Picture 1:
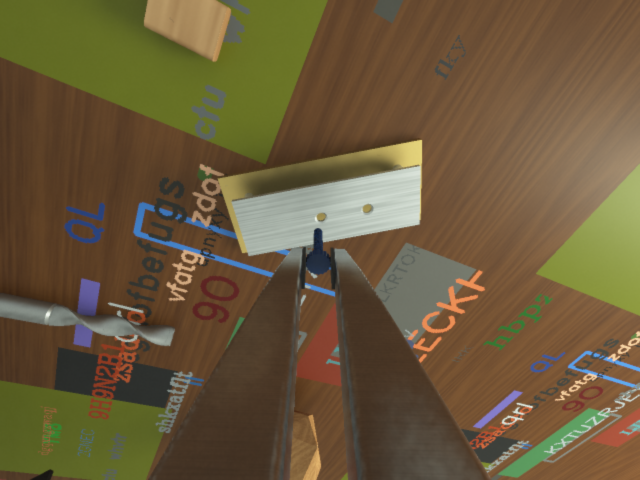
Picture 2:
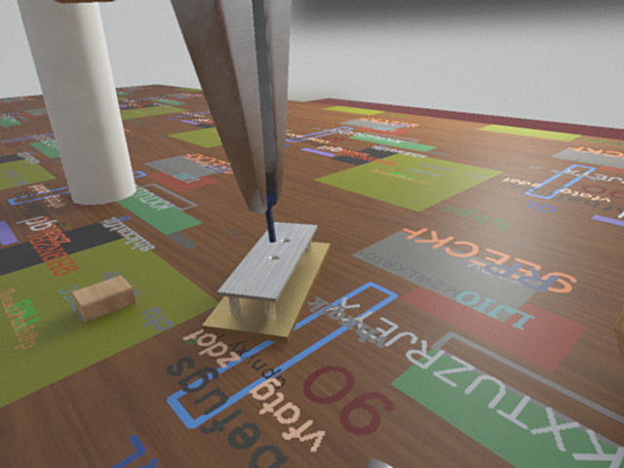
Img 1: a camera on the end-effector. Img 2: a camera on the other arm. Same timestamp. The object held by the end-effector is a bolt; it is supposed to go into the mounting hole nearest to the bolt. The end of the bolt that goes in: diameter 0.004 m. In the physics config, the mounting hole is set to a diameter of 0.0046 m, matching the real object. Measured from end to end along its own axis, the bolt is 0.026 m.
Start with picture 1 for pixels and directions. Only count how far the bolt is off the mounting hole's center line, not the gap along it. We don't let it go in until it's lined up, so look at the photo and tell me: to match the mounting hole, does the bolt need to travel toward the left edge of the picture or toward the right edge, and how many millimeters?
Toward the right edge, 2.9 mm
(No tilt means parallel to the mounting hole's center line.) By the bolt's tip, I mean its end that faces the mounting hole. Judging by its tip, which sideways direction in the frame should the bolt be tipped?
Left
